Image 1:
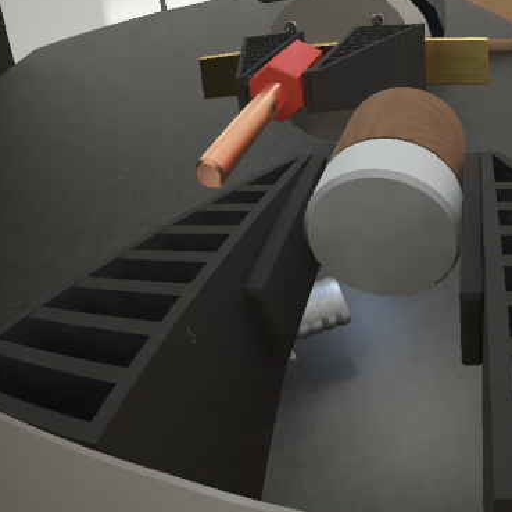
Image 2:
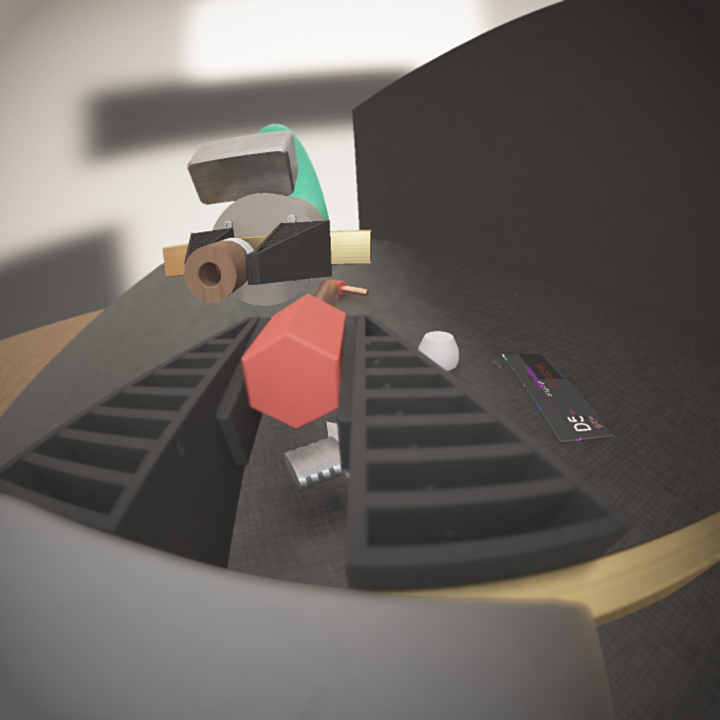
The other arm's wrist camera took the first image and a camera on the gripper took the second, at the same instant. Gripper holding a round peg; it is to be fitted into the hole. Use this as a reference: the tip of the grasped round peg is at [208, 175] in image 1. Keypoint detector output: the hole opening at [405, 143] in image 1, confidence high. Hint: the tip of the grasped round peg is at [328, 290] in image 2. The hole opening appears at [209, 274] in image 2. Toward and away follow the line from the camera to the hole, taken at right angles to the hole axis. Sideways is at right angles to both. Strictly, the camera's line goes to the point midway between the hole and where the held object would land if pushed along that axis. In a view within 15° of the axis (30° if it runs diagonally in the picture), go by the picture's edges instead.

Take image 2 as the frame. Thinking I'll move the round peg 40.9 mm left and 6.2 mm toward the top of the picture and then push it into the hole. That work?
Yes. It's already straight, so go ahead.
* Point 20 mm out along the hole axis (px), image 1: [417, 97]
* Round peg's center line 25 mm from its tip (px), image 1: [253, 119]
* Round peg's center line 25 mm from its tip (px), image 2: [318, 312]
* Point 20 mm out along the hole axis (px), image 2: [182, 289]
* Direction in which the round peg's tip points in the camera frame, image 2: [0.00, -0.41, 0.91]
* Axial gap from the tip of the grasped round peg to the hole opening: 2.7 mm
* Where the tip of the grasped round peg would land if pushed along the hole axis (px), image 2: [328, 288]
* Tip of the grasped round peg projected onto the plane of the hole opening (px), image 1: [202, 183]

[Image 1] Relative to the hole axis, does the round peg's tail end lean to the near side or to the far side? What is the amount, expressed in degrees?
1° to the near side
